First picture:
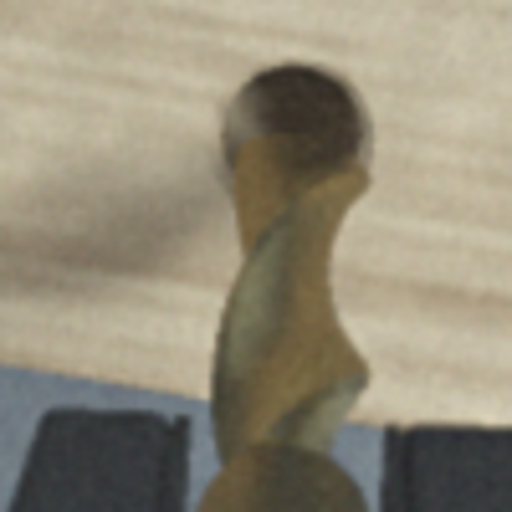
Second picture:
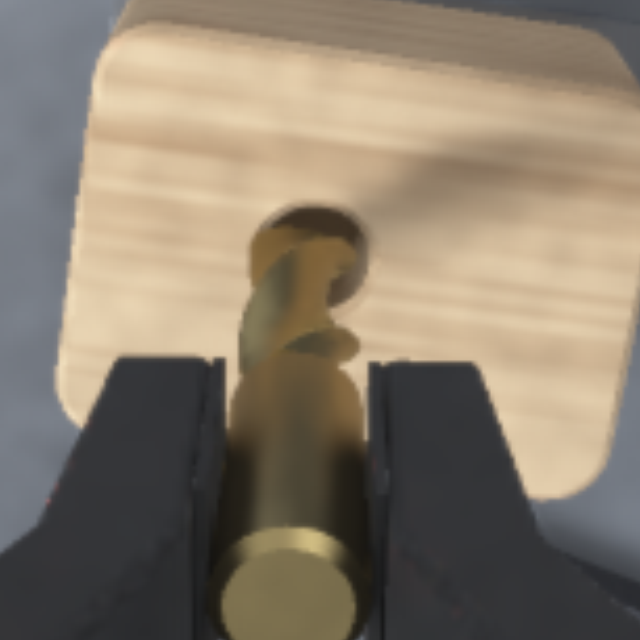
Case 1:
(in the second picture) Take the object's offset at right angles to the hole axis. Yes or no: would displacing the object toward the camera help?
No
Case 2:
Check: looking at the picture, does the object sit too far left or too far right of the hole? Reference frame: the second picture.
Too far left
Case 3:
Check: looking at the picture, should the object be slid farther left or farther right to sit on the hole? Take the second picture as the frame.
Farther right
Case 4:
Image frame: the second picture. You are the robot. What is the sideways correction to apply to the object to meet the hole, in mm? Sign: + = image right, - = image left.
+1.0 mm
